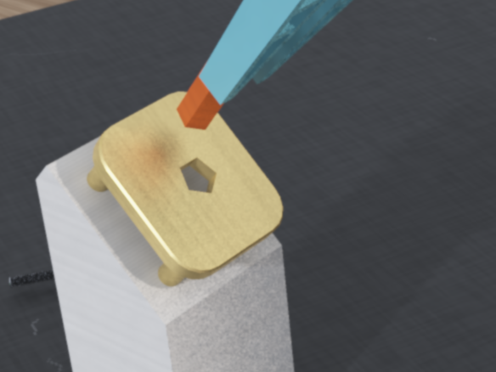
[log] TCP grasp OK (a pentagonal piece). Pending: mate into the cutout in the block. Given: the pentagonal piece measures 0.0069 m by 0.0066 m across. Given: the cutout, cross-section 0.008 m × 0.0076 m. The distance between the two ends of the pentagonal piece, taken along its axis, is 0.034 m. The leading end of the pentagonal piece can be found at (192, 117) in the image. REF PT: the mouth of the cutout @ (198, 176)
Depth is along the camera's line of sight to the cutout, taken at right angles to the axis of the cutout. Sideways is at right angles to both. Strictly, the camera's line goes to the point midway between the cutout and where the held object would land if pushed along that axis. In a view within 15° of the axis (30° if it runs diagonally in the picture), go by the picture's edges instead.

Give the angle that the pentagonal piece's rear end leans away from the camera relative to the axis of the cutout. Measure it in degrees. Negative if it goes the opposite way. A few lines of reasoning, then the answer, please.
If it were straight, the pentagonal piece would be seen about 39° from end-on
It's seen about 42° from end-on
Its rear end leans 42 - 39 = 3° farther from the camera, so its tip points closer to the camera
=> 3
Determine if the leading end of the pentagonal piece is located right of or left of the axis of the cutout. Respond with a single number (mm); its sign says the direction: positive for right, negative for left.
-8.6
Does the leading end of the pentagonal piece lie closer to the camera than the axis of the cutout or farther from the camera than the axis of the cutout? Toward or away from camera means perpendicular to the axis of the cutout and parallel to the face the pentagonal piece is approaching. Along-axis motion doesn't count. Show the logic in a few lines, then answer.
Tip at (192, 117), cutout at (198, 176)
Gap along the axis ≈ 6.6 mm
Pushed straight in, it lands at (178, 133)
Its miss has a component of 18.3 px farther from the camera
Scale that way ≈ 3.99 px/mm
Offset = 18.3 / 3.99 = 4.6 mm
=> farther
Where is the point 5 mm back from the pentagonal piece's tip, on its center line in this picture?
(202, 102)
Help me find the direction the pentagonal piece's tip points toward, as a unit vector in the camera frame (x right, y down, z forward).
[-0.43, 0.51, 0.75]
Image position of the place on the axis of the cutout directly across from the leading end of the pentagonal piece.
(213, 160)
